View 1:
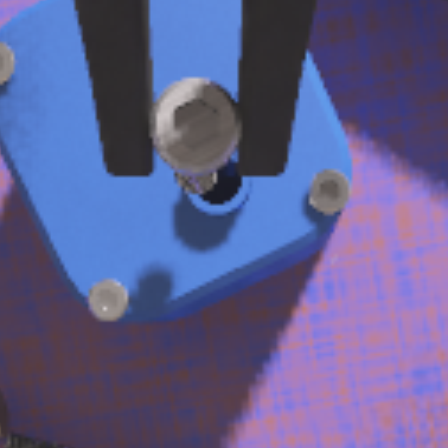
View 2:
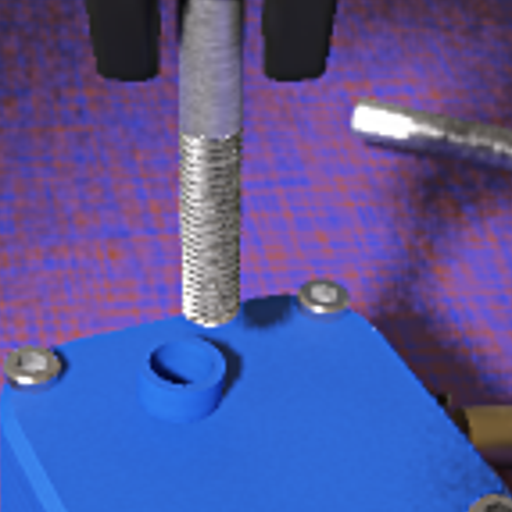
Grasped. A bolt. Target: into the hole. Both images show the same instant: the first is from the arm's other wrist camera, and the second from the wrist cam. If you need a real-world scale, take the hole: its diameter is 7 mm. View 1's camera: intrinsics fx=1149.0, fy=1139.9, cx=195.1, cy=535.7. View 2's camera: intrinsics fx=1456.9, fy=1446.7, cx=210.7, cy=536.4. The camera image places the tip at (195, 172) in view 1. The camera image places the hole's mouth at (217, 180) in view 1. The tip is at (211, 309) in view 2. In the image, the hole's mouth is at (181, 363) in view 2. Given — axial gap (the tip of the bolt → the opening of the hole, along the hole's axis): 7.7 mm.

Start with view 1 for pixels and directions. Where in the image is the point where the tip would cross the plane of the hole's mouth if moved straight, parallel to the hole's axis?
(200, 178)
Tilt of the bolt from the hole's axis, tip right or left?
Left
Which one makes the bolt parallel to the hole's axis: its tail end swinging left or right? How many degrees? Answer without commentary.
Left, 5.1°
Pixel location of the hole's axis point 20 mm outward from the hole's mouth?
(206, 161)
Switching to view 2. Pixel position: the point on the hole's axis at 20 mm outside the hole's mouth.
(196, 207)
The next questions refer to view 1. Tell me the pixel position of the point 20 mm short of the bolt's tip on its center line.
(195, 152)
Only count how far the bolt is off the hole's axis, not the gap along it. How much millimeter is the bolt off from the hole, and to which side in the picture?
2 mm to the left
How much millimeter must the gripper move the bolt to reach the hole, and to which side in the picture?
2 mm to the right
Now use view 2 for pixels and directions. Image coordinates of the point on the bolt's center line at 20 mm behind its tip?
(211, 140)
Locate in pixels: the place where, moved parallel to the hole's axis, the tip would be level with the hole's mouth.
(204, 365)
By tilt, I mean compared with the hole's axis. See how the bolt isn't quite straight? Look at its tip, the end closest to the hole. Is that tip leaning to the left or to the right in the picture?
Right
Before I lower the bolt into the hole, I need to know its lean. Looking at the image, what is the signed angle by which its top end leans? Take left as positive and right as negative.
5.1°
